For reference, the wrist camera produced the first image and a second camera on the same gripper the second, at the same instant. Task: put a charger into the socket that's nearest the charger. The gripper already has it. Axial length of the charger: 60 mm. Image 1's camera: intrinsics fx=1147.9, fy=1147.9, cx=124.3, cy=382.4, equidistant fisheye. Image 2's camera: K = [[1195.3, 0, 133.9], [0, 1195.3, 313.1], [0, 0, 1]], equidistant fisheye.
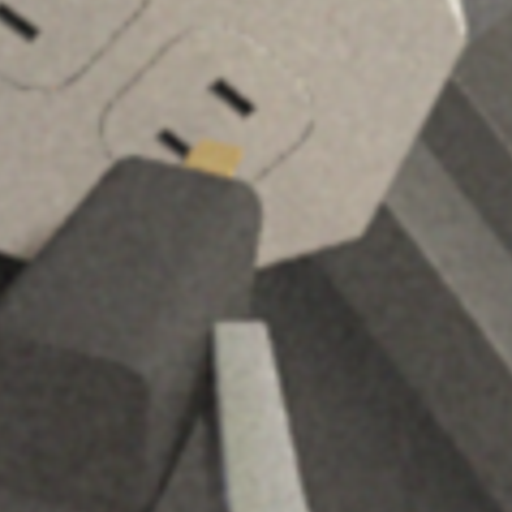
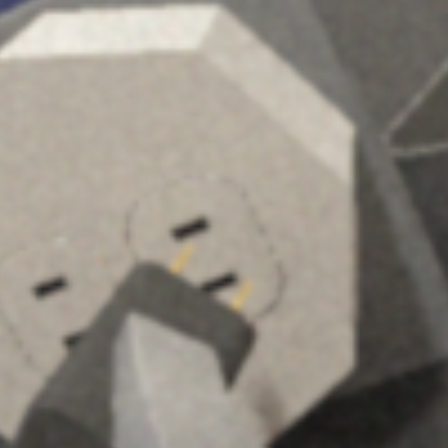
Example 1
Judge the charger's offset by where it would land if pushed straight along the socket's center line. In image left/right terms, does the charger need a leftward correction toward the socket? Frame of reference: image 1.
Yes
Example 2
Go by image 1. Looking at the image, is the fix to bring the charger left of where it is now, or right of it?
The fix is to bring it left.
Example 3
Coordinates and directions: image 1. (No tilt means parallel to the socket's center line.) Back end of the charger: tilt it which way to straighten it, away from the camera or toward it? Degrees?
Away from the camera, 7°
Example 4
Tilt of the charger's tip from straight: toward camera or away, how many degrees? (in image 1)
Away, 7°
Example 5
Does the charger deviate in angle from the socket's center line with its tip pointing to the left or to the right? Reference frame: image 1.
Right
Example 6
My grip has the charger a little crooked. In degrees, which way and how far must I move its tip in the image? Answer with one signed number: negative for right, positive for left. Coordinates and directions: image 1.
11°
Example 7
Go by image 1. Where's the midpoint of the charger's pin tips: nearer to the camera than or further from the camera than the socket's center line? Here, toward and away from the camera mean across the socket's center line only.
Further
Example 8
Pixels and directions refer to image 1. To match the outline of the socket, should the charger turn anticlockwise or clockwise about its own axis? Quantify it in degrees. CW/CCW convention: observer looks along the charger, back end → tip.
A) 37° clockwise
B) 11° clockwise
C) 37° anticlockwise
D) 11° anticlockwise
A
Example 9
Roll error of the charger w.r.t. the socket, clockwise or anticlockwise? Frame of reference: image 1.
Anticlockwise
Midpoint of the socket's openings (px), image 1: (204, 123)
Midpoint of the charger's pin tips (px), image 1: (218, 185)
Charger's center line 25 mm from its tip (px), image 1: (165, 267)
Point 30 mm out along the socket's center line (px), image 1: (181, 240)
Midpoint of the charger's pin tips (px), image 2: (214, 275)
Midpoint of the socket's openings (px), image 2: (205, 257)
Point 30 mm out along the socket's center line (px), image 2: (182, 326)
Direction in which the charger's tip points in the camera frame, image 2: [0.37, -0.52, 0.77]
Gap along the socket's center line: 13.3 mm
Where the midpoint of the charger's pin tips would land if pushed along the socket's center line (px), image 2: (222, 247)
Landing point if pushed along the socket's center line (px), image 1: (226, 136)
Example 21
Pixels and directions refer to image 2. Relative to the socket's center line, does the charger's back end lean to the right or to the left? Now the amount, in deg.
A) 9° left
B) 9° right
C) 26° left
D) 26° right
A
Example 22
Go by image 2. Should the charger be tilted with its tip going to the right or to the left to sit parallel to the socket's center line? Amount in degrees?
9° left
